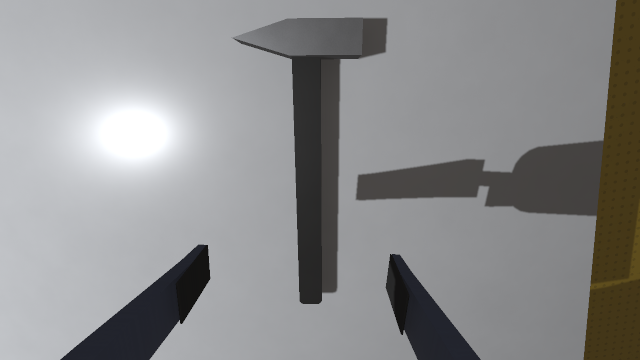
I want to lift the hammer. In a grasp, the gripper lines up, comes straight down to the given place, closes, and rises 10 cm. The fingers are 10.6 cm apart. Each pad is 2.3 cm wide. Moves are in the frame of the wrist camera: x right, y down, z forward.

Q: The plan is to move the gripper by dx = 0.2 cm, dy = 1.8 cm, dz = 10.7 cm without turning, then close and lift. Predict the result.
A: The fingers miss it, and close on air.

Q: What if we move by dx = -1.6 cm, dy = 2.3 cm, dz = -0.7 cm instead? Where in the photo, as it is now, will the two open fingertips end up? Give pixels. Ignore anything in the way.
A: (175, 306) and (361, 315)

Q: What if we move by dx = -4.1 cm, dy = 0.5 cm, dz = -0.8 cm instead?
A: (131, 274) and (318, 283)

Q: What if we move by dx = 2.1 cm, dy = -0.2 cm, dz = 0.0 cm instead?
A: (245, 259) and (423, 268)

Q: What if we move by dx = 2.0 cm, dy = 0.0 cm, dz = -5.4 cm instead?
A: (206, 301) and (470, 314)

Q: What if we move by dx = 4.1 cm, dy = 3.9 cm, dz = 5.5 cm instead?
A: (289, 291) and (423, 298)

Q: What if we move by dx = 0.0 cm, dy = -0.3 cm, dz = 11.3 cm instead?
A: (254, 226) and (360, 231)

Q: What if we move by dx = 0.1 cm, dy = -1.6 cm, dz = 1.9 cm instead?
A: (221, 229) and (381, 237)

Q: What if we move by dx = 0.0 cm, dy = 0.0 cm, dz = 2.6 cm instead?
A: (224, 251) and (378, 258)
